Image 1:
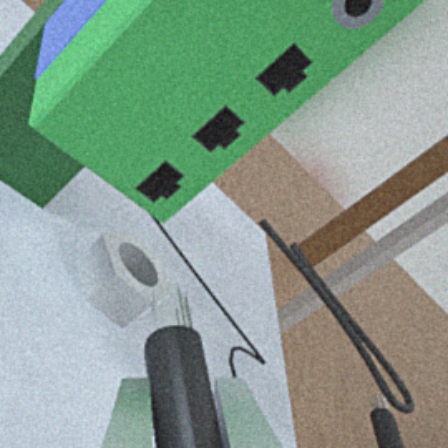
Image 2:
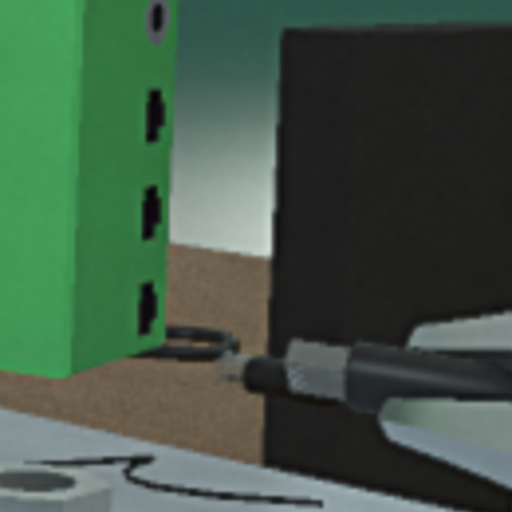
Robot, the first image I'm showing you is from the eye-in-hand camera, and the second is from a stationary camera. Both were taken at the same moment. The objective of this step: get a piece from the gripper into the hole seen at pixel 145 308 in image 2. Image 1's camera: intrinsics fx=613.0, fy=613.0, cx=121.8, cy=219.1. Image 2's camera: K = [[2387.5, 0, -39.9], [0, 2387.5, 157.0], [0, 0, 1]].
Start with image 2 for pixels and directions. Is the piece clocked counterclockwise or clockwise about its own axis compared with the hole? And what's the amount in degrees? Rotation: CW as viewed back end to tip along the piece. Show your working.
Across its tip, its midline runs from (286, 379) to (296, 350)
Matched to the hole, that would run from (286, 368) to (296, 362)
So it's rolled about 42° counterclockwise
Answer: Counterclockwise, 42 deg

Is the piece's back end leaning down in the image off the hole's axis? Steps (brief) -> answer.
Tip at (291, 365)
50 mm back along its center line: (500, 399)
If it were straight, that would be at (495, 392)
The difference has a component of 6.5 px down in the image
At about 4.36 px/mm, that's 6.5 / 4.36 = 1.5 mm
Its back end leans asin(1.5 / 50) = 2° that way, so its tip points up in the image
Answer: Yes

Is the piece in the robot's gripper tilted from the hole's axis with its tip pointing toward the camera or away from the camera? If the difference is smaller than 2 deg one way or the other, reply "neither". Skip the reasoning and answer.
Toward

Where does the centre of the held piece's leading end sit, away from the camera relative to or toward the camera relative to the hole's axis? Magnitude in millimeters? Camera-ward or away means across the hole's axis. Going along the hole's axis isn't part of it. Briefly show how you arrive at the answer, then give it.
Image 2: tip at (291, 365), hole at (145, 308)
Image 1: tip at (164, 298), hole at (159, 182)
Let g be the gap along the axis, d the offset away from image 2's camera, and s the offset downward in image 2
s ≈ 9.0 mm
In image 2 it looks 36.0 mm out along the axis: 0.91 g + 0.42 d = 36.0
In image 1 it looks 30.6 mm out along the axis: 0.56 g + 0.74 d + 0.38 s = 30.6
Solving: g = 34.7 mm, d = 10.4 mm
Answer: Away, 10.4 mm

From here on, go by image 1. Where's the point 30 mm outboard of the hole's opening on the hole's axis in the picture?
(169, 246)

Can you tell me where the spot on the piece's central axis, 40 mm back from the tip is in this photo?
(187, 440)

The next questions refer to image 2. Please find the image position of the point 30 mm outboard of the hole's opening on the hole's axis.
(260, 322)

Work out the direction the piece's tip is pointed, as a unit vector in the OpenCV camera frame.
[-0.91, -0.12, 0.40]

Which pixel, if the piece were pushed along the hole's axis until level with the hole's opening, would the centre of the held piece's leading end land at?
(159, 347)

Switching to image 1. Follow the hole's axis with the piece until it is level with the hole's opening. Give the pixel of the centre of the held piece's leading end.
(154, 219)

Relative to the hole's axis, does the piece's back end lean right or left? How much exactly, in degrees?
Right, 1 deg
